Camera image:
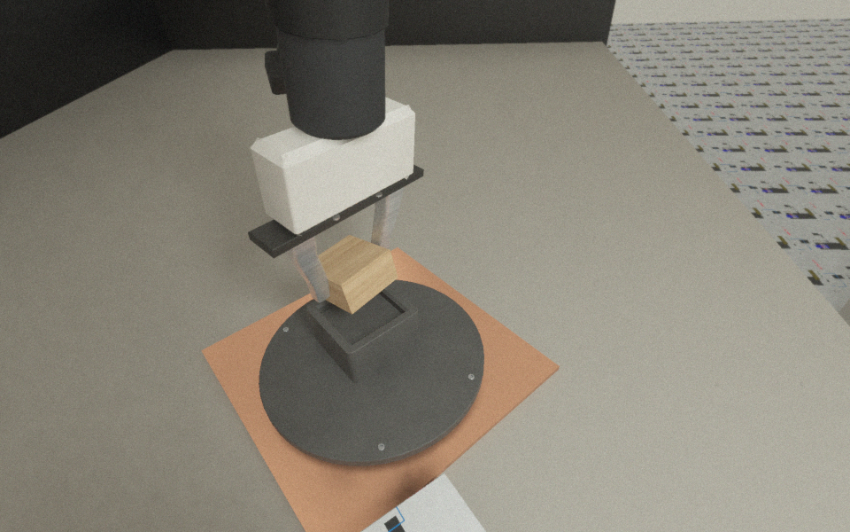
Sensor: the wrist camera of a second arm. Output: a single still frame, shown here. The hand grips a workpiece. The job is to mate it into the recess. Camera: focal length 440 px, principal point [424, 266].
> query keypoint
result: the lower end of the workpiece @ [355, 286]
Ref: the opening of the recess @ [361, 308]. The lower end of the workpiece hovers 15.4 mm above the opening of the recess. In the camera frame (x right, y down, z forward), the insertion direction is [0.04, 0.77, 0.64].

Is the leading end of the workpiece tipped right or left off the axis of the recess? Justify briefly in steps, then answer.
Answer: Leading end at [355, 286]
20 mm back along its center line: [347, 263]
If it were straight, that would be at [351, 264]
The difference has a component of 3.7 px left
At about 1.46 px/mm, that's 3.7 / 1.46 = 2.5 mm
Its top leans asin(2.5 / 20) = 7° that way, so its leading end points right
Final answer: Right

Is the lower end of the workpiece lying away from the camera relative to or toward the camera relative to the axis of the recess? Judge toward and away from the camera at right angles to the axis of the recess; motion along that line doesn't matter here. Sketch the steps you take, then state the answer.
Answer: Leading end at [355, 286], recess at [361, 308]
Gap along the axis ≈ 15.4 mm
Pushed straight in, it lands at [358, 301]
Its miss has a component of 7.2 px away from the camera
Scale that way ≈ 0.94 px/mm
Offset = 7.2 / 0.94 = 7.7 mm
Final answer: Away

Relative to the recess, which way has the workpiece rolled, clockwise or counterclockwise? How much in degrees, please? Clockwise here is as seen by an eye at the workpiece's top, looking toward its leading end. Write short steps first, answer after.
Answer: Across its leading end, its midline runs from [332, 303] to [377, 269]
Matched to the recess, that would run from [330, 301] to [379, 271]
So it's rolled about 9° counterclockwise
Final answer: Counterclockwise, 9°

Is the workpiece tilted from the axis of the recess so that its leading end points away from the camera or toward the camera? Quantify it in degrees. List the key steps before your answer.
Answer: Leading end at [355, 286]
20 mm back along its center line: [347, 263]
If it were straight, that would be at [351, 264]
The difference has a component of 1.9 px away from the camera
At about 0.9 px/mm, that's 1.9 / 0.9 = 2.1 mm
Its top leans asin(2.1 / 20) = 6° that way, so its leading end points toward the camera
Final answer: Toward, 6°
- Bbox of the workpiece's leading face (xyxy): [314, 262, 397, 314]
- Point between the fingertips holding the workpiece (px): [351, 275]
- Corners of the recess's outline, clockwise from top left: [318, 306], [369, 279], [404, 309], [352, 342]
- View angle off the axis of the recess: 46°
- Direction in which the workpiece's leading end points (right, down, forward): [0.19, 0.80, 0.57]
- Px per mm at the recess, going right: 1.4
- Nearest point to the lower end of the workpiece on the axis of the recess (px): [358, 292]
